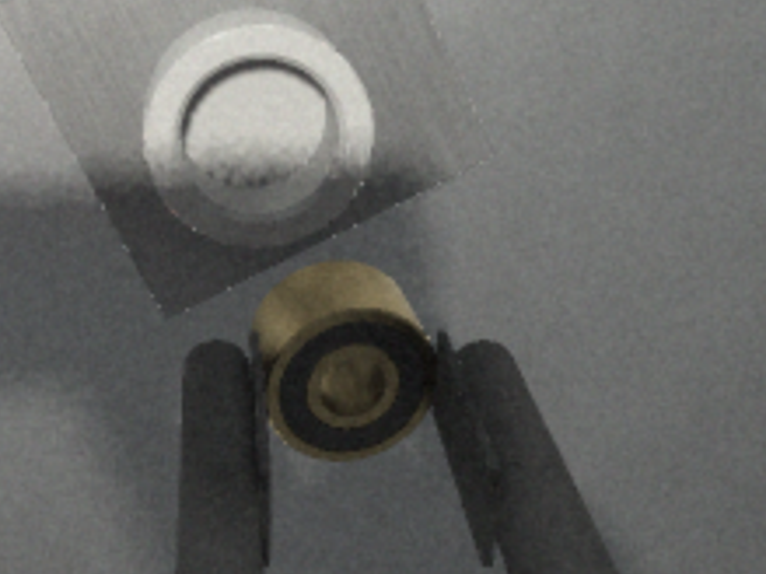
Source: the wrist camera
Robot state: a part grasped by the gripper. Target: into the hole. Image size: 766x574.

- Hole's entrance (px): [260, 139]
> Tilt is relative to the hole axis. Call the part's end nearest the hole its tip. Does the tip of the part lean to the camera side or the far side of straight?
It leans to the camera side, by 7°.
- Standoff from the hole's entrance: 9 mm
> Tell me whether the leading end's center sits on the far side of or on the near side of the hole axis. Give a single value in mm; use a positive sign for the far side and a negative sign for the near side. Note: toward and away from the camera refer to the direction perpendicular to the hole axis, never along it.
24
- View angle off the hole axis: 20 degrees
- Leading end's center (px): [330, 334]
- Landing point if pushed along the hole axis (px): [318, 300]
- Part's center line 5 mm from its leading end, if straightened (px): [338, 356]
